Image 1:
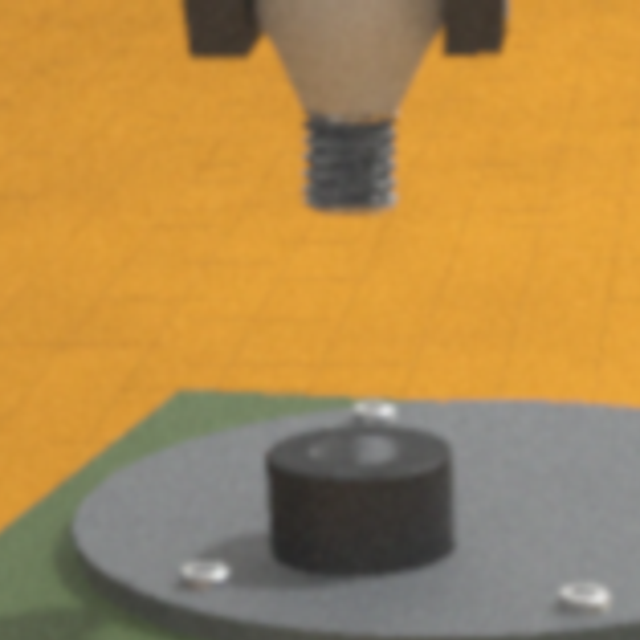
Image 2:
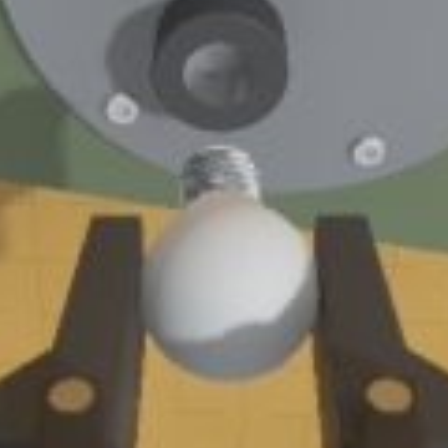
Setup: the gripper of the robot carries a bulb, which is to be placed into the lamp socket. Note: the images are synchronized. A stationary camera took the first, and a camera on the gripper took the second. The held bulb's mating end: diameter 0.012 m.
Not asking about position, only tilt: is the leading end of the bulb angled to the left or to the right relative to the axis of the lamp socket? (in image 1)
left

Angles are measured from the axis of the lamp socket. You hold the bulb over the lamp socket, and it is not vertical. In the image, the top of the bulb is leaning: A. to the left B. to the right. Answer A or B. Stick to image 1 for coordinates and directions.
B

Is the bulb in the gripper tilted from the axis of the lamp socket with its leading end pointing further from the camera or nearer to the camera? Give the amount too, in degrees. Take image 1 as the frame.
0°
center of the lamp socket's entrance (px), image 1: (359, 450)
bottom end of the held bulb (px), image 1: (349, 205)
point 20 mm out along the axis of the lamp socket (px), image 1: (352, 293)
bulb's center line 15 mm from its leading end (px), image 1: (350, 80)
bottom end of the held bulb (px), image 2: (219, 175)
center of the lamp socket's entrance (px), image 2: (220, 75)
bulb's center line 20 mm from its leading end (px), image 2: (226, 259)
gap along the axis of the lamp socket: 0.0308 m
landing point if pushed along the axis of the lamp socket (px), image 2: (220, 75)
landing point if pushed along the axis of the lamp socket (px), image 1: (359, 449)

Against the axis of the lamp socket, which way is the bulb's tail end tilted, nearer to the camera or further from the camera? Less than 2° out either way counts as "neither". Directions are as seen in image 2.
neither
